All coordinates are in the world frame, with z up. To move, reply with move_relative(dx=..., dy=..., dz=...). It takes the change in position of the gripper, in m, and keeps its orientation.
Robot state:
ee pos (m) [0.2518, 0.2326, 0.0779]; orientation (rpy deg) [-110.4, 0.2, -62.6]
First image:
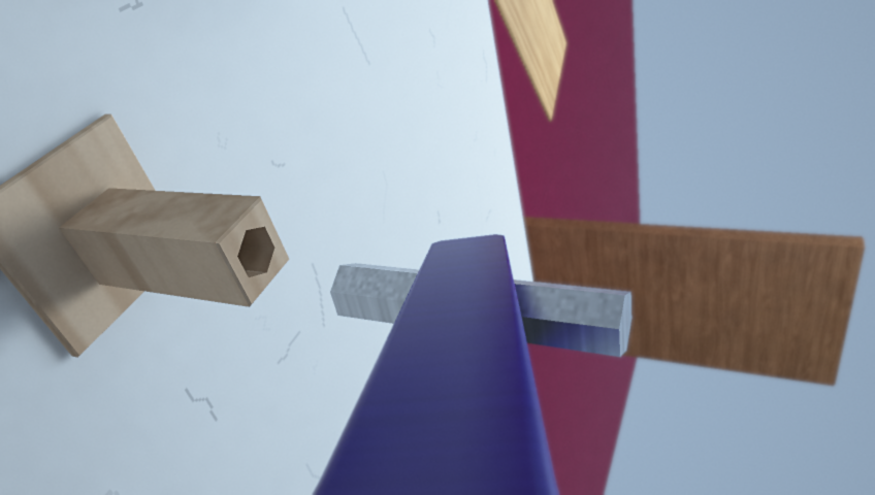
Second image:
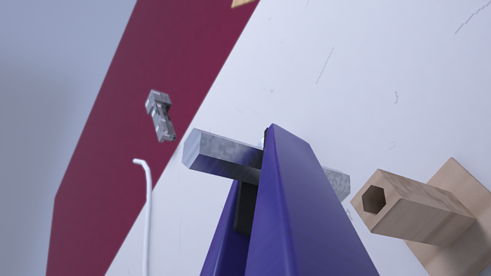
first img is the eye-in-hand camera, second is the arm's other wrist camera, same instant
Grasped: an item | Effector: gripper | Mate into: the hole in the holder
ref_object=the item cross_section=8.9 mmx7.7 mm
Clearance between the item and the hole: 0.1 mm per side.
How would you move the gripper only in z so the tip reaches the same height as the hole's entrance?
move_relative(dx=0.0000, dy=0.0000, dz=-0.0185)
